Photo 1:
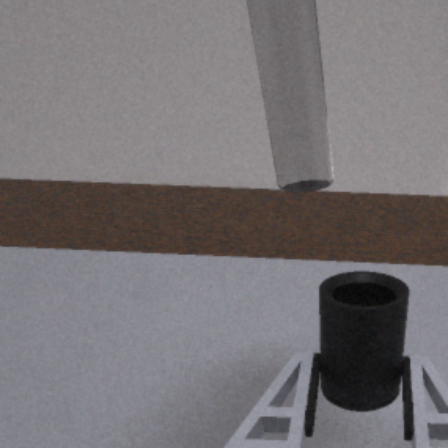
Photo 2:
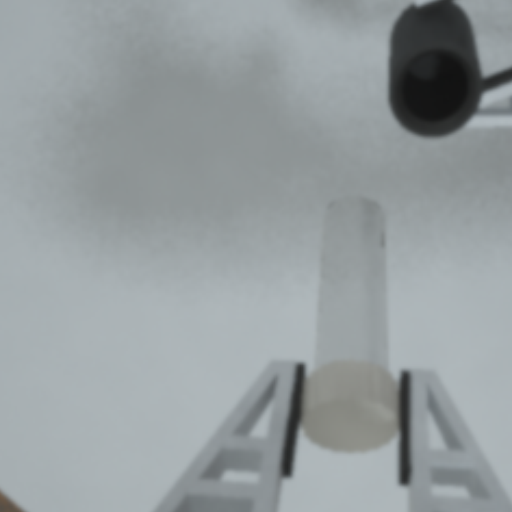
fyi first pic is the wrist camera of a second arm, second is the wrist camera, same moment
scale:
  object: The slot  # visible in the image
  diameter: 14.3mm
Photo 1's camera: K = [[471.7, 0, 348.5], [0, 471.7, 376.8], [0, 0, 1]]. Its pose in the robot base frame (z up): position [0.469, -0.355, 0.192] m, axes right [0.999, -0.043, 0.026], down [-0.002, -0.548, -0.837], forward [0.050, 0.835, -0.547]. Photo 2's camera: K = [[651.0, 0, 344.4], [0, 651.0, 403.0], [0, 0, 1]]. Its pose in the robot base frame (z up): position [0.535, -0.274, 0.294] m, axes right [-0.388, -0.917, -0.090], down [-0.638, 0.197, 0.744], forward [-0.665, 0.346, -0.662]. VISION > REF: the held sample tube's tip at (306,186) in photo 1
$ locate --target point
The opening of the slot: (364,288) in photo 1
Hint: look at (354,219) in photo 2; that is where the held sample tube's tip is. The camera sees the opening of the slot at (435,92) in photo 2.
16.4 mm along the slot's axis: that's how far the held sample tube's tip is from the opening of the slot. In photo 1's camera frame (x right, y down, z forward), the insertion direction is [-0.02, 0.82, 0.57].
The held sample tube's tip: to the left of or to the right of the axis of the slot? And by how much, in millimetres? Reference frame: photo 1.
13.4 mm left

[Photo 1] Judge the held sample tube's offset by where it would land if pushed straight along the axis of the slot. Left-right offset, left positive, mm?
13.4 mm

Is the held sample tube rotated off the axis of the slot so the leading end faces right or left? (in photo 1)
right

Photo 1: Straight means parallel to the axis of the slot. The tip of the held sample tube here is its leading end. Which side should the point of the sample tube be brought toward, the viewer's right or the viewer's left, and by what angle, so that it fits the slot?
The viewer's left, 6.3°

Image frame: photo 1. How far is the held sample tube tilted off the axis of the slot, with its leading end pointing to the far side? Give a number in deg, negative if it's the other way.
-0.4

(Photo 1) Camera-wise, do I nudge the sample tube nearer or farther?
nearer

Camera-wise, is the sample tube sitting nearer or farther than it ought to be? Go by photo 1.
farther
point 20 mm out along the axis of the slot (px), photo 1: (367,195)
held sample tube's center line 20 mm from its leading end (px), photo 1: (293,89)
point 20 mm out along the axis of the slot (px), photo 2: (439,136)
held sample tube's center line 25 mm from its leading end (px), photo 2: (352,300)
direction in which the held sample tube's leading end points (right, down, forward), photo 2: [0.02, -0.81, 0.59]
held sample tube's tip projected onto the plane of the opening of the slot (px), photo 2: (357,180)
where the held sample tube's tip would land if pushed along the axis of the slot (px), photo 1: (308,251)

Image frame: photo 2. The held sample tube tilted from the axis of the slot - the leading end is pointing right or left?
left

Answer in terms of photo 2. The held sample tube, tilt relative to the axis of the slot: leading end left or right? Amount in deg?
1.8° left

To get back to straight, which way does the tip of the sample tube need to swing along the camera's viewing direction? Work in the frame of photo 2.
Away from the camera

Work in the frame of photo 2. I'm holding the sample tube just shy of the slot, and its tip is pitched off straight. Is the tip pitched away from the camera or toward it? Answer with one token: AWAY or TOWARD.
TOWARD
